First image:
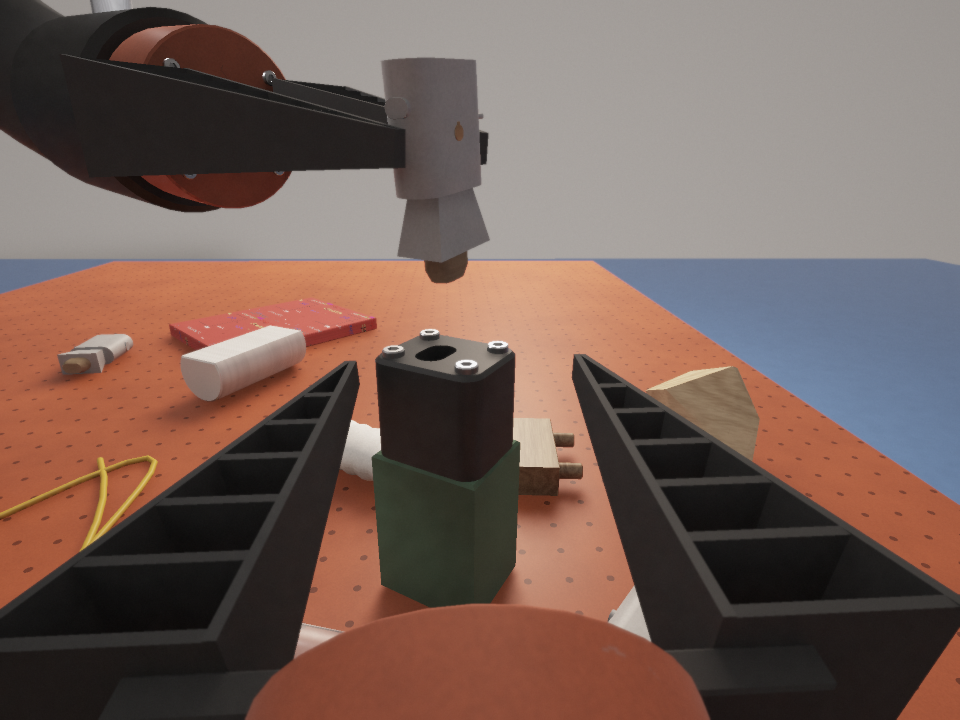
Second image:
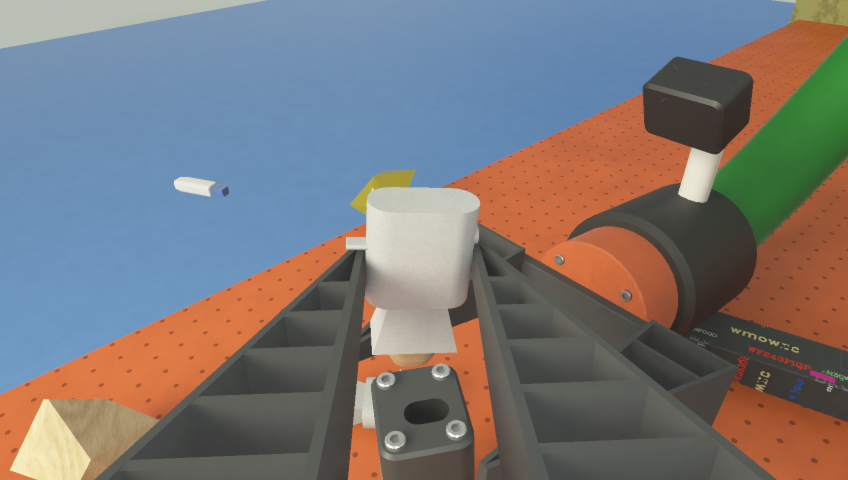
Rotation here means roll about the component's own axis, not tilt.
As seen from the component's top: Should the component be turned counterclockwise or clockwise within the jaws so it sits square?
Clockwise
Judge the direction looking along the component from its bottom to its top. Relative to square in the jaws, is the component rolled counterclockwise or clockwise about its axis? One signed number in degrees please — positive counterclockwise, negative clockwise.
-5.3
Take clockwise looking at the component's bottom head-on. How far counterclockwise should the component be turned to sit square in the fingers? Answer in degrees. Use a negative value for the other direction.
+5.3
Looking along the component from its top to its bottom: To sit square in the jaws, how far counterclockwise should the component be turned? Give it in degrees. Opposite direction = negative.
-5.3
